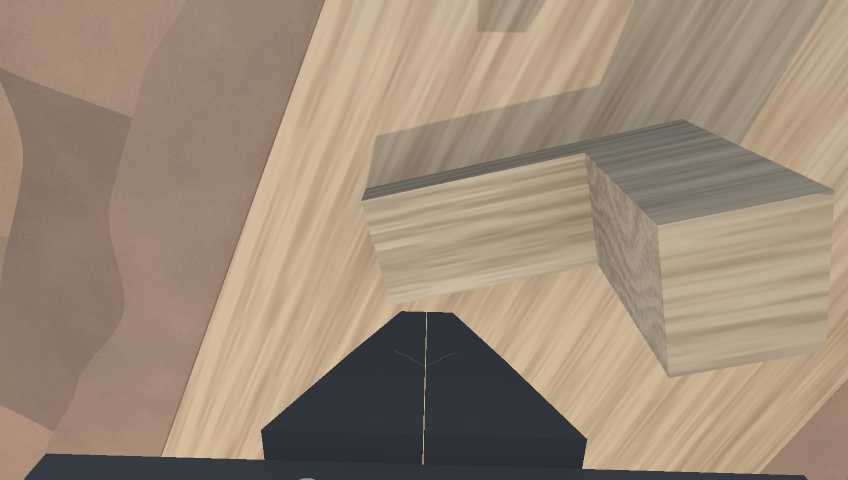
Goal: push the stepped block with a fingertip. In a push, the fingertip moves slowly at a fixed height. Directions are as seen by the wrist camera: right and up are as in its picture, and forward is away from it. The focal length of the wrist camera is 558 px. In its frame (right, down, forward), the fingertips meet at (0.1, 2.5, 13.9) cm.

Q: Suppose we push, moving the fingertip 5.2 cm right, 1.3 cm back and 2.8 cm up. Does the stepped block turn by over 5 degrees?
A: Yes.
